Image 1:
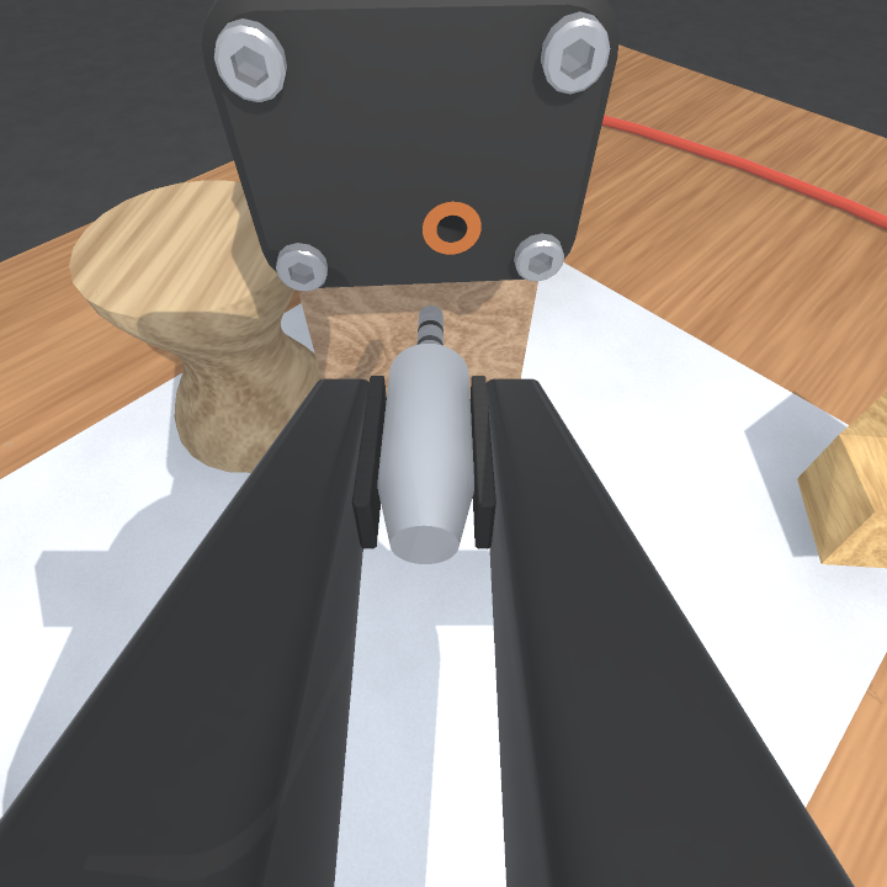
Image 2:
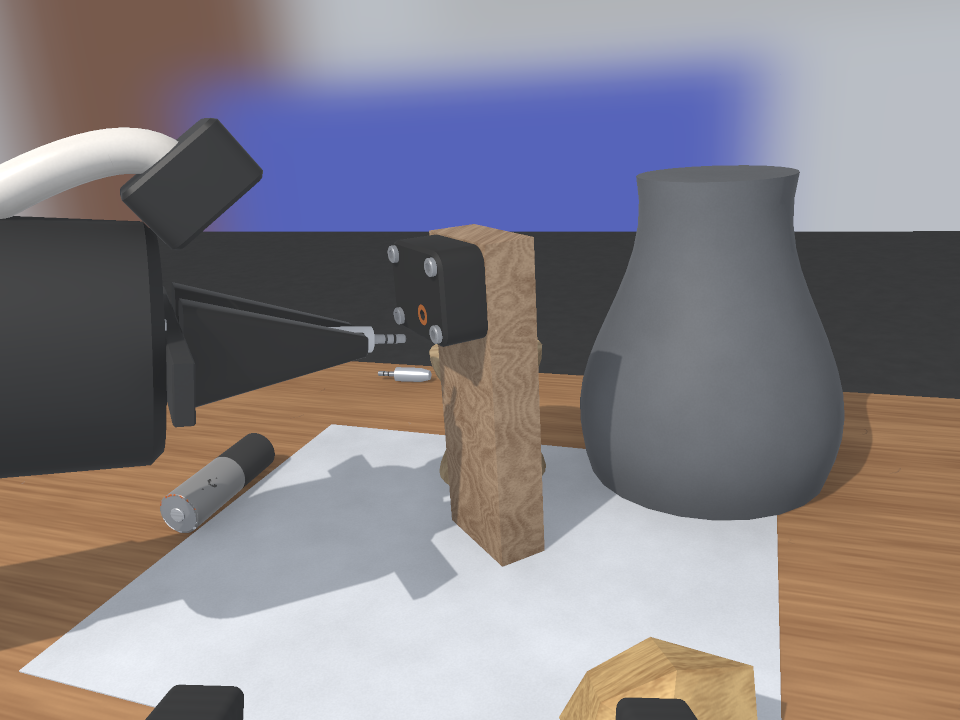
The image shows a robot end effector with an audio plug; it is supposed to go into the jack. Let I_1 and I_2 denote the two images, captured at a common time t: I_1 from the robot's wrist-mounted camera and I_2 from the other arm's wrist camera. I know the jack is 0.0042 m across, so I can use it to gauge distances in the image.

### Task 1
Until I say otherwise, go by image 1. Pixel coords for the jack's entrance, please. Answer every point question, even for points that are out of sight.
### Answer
(451,229)
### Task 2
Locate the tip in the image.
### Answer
(431,314)
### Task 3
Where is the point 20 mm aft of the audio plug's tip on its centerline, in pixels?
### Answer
(428,408)
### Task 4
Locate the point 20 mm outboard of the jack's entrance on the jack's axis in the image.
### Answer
(465,332)
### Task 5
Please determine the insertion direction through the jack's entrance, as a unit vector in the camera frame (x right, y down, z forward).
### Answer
[-0.07, -0.82, 0.57]
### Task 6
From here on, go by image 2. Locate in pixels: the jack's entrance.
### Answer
(422,314)
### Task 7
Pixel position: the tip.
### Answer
(405,338)
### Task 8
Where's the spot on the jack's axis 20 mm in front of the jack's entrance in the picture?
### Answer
(374,324)
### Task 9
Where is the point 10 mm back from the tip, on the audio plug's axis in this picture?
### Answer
(380,339)
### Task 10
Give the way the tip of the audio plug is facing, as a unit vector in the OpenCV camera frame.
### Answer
[0.90, -0.03, 0.44]
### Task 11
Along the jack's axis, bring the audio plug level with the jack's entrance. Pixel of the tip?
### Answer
(420,335)
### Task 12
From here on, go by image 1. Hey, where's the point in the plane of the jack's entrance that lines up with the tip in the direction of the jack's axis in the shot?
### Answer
(428,283)
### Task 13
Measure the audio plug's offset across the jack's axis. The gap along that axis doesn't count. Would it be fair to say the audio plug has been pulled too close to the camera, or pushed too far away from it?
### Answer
pushed
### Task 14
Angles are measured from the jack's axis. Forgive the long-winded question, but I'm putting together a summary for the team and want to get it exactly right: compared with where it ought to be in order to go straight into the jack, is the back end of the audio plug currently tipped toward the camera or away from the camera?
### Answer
Toward
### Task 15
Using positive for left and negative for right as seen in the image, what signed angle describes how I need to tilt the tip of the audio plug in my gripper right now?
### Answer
3°
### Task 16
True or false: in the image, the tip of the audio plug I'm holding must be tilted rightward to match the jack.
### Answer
False
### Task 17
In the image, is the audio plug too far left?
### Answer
Yes
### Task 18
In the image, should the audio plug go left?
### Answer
No
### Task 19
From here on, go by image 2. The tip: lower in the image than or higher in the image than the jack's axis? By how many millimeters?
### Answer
8 mm lower
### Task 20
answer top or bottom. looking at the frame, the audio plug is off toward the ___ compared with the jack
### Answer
bottom
